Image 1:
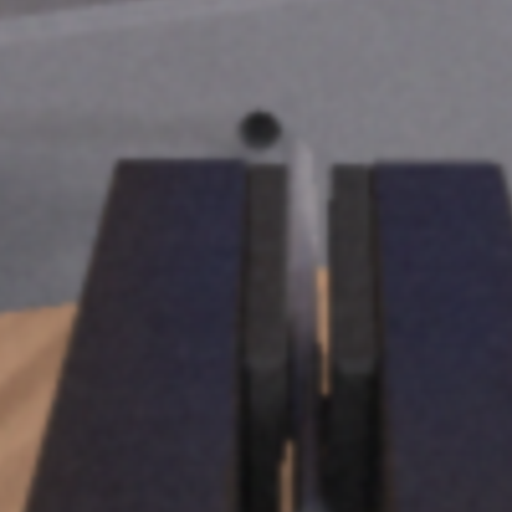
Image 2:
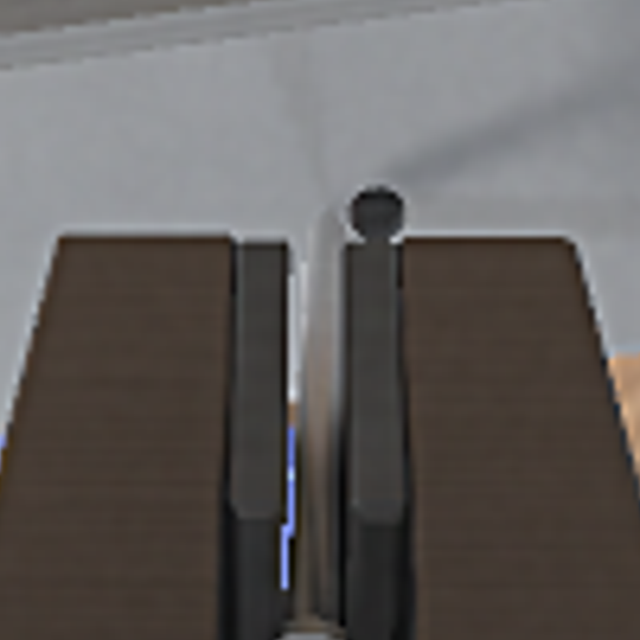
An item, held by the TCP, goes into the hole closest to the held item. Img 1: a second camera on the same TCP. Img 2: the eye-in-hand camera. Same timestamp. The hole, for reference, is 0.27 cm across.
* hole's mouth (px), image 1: [259, 131]
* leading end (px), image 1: [295, 135]
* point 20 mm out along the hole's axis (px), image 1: [257, 300]
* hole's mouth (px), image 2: [378, 214]
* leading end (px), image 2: [329, 211]
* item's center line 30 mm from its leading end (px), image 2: [315, 528]
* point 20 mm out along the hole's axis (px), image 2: [381, 424]
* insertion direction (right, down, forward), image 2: [0.01, -0.23, 0.97]
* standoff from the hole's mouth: 0.2 mm
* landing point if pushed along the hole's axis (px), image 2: [329, 209]
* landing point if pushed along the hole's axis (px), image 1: [295, 134]

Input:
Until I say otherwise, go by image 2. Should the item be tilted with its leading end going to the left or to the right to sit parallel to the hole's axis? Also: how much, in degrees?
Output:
left, 1°

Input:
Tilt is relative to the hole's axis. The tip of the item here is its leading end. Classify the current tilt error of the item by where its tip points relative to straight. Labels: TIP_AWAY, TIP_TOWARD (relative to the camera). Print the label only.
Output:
TIP_AWAY

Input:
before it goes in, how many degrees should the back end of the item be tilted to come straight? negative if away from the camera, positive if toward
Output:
-2°
